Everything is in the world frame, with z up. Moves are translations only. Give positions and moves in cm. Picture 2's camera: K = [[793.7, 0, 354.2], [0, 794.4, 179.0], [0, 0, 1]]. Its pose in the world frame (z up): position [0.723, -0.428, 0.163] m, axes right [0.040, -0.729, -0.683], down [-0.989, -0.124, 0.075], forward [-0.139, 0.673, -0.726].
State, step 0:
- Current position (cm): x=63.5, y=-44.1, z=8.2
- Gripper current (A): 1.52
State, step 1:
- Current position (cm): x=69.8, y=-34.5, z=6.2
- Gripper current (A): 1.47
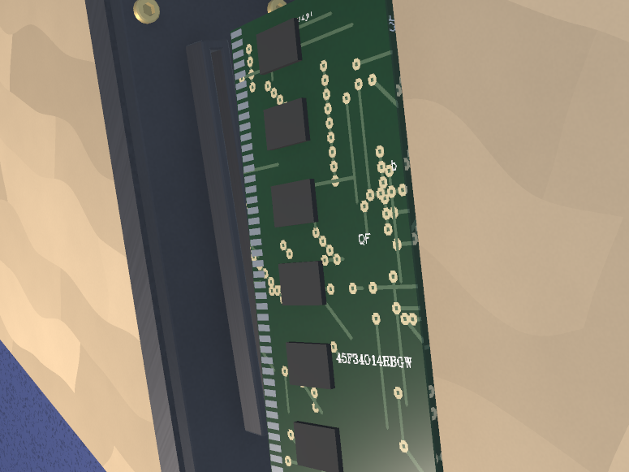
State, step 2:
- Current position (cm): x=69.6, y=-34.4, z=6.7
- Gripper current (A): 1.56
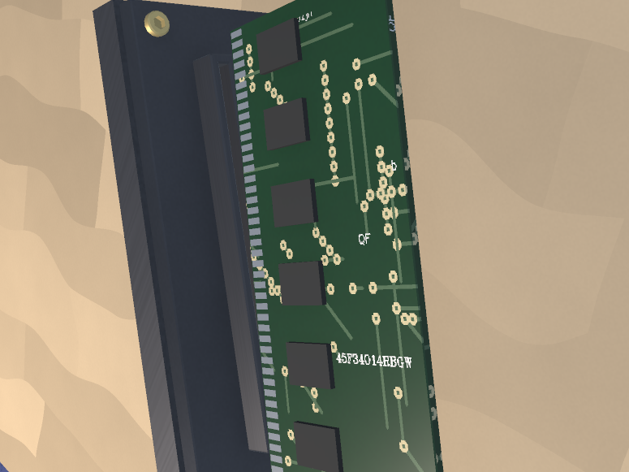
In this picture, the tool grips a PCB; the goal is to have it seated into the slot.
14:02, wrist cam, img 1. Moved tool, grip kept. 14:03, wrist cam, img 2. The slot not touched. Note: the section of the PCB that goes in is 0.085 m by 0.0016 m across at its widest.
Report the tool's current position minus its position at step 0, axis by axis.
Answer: x=6.1, y=9.7, z=-1.5
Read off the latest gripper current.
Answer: 1.56 A
